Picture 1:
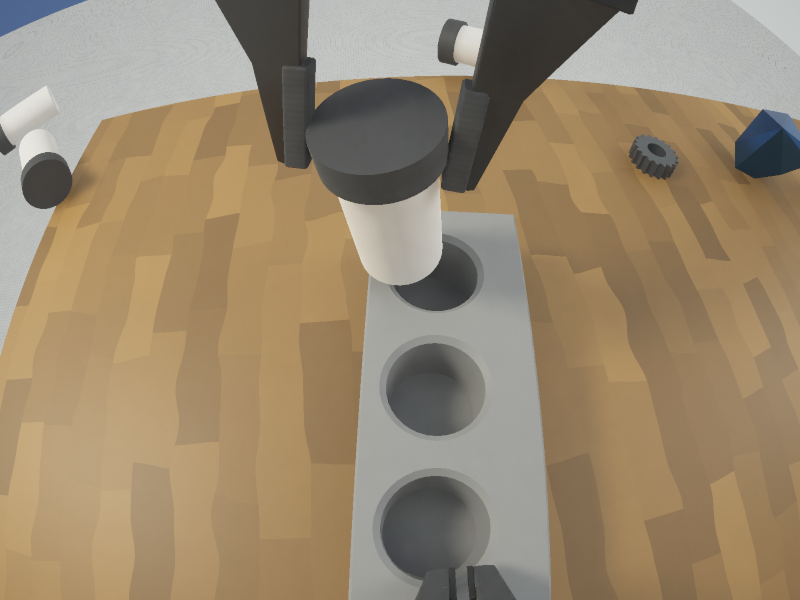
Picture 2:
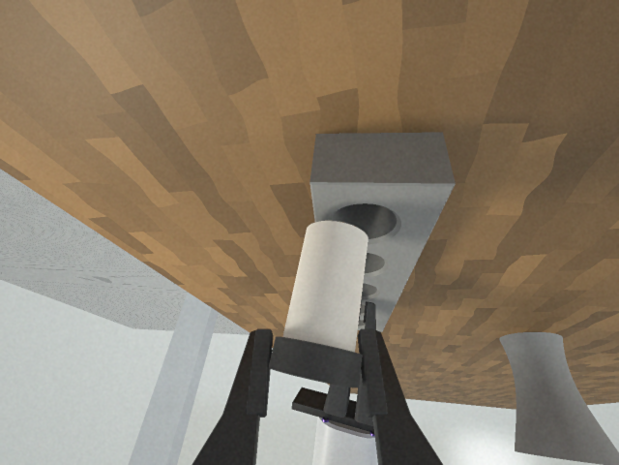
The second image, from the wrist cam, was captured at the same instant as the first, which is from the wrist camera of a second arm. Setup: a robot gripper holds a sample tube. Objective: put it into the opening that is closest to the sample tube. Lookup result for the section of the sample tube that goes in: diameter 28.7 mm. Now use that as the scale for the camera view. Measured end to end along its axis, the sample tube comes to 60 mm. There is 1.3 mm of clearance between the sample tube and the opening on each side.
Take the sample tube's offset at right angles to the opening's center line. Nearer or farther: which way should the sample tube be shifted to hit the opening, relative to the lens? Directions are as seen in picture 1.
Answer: Nearer
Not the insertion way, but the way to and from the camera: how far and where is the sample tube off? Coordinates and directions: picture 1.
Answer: 2.8 mm too far from the camera
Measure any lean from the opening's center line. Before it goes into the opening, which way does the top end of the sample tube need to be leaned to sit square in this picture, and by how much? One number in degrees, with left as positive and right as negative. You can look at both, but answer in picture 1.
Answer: -5.9°
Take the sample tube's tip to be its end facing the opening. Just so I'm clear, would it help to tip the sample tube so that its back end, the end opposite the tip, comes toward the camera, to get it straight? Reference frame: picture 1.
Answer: No
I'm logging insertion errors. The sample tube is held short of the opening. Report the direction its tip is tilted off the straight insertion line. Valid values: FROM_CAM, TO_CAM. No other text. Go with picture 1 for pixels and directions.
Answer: FROM_CAM
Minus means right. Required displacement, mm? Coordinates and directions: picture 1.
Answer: -12.4 mm
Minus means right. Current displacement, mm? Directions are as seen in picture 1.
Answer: 12.4 mm
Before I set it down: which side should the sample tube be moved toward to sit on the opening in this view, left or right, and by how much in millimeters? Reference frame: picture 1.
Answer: Right, 12.4 millimeters
